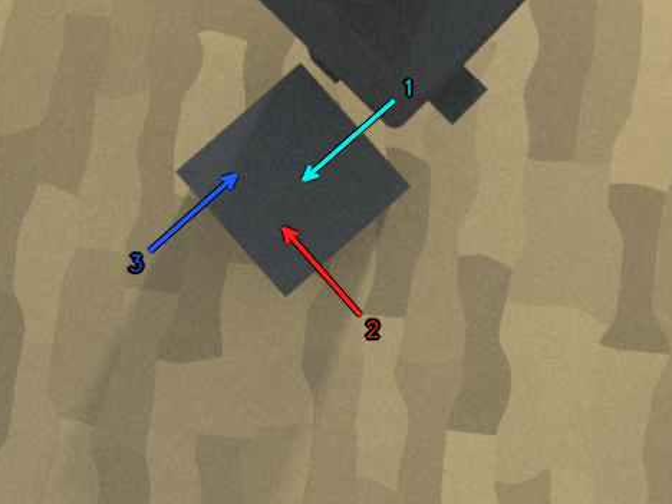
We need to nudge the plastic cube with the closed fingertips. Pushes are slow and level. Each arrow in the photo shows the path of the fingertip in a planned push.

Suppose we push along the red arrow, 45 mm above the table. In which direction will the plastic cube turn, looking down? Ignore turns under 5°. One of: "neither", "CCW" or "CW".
CW
